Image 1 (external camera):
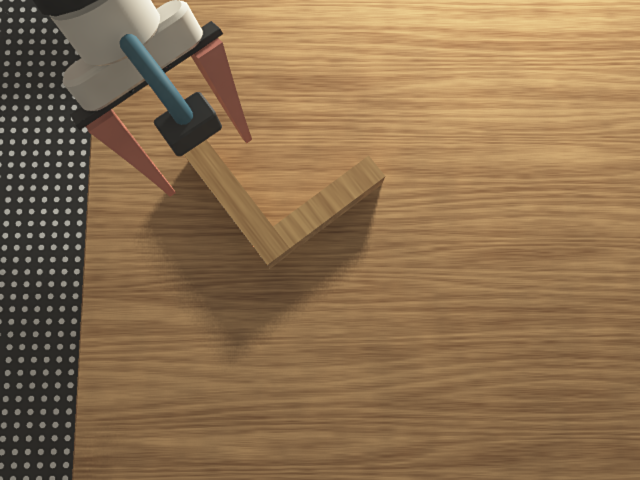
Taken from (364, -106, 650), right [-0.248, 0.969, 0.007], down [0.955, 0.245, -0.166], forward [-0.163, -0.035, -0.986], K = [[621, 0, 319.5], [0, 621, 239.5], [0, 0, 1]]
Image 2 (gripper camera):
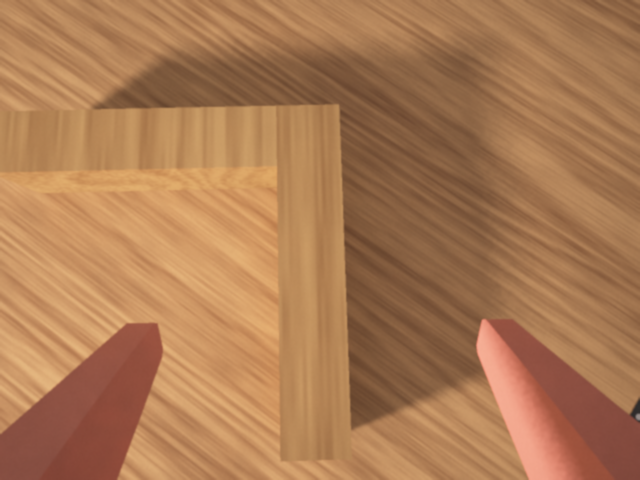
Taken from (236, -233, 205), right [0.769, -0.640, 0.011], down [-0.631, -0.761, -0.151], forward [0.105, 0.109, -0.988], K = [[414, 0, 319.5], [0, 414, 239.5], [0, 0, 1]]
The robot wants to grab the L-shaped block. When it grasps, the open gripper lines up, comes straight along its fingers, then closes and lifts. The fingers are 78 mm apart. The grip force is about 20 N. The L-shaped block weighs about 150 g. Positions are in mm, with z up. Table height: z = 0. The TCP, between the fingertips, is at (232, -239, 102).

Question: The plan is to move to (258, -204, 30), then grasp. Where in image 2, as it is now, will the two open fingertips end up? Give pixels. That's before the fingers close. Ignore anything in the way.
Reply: (220, 219) and (400, 218)

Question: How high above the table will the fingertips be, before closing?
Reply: 30 mm

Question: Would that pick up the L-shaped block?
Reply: Yes

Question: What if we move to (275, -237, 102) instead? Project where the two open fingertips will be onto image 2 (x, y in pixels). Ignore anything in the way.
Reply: (291, 217) and (594, 215)

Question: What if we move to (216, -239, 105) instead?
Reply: (95, 382) and (432, 378)

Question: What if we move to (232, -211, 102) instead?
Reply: (92, 246) and (402, 244)

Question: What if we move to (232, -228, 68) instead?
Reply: (177, 300) and (415, 297)
